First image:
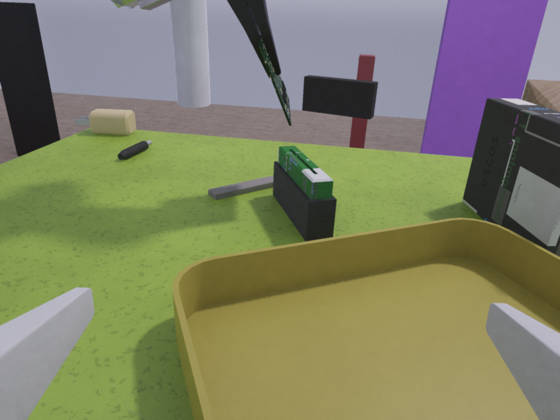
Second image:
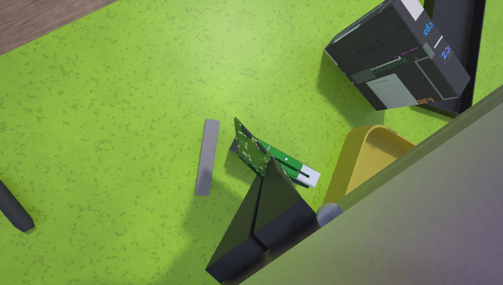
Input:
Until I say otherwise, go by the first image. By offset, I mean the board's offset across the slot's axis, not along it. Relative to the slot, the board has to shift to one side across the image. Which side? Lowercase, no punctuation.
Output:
right

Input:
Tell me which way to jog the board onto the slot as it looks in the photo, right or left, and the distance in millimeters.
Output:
Right, 11 millimeters

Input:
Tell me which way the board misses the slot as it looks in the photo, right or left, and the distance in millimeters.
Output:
Left, 11 millimeters

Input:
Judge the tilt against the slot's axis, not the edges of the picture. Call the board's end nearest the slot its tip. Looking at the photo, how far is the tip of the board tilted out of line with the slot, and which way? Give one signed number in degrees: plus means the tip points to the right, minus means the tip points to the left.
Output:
23°

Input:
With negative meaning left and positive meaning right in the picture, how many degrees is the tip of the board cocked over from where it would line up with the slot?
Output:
23°

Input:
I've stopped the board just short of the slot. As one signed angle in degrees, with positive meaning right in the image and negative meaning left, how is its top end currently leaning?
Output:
-23°

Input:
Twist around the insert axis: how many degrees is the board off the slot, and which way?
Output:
17°, clockwise

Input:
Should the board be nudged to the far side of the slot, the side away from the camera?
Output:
No

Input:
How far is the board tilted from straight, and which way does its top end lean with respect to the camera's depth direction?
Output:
10 degrees, top end toward the camera
